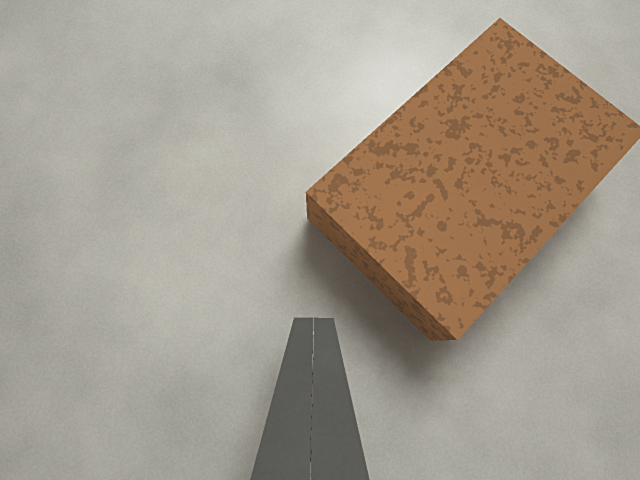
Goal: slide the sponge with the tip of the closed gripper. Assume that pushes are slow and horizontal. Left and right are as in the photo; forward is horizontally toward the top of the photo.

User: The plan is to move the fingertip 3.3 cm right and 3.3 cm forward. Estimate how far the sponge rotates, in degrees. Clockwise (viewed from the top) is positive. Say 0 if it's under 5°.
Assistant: 0

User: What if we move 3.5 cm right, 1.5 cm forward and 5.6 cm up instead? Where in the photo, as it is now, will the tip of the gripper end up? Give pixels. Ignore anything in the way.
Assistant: (480, 247)

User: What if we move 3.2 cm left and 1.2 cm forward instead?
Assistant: (222, 291)

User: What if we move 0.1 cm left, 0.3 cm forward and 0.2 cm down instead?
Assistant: (311, 319)
